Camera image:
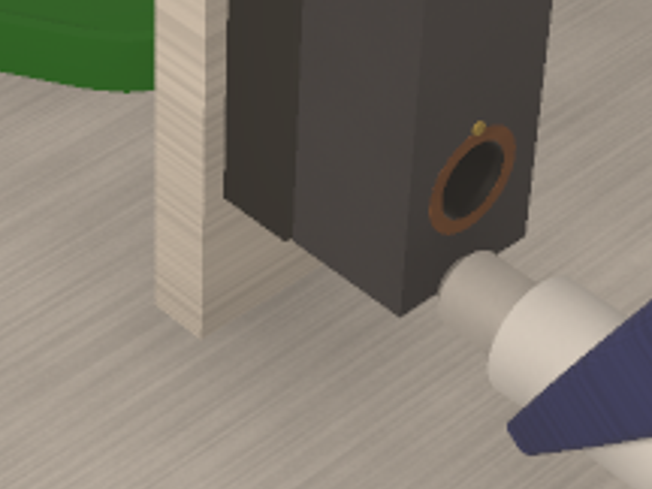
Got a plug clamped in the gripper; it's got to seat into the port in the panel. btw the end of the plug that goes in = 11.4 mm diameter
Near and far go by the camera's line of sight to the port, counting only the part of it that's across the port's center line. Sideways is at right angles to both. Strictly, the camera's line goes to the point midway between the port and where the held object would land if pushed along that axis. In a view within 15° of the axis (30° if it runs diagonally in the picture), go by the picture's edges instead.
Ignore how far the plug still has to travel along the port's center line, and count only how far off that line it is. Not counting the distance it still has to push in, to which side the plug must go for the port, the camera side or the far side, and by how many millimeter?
To the camera side, 10.1 mm.

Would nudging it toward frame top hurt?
No
